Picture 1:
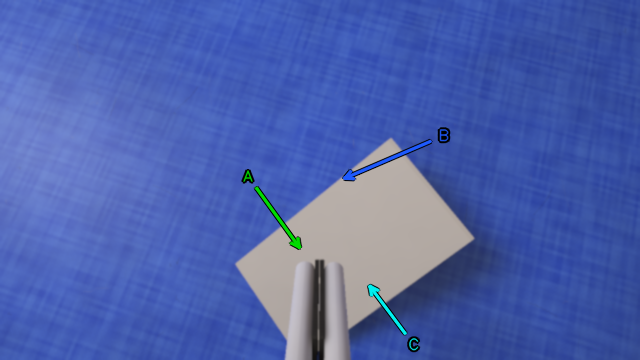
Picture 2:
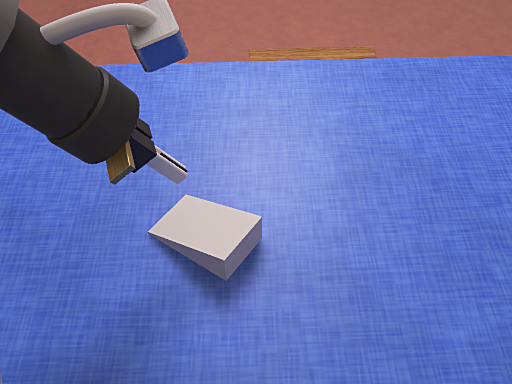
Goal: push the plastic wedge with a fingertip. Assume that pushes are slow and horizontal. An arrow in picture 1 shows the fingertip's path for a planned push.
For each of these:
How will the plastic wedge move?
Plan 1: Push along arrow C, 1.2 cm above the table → It slides, and turns clockwise by about 10° (seen from above).
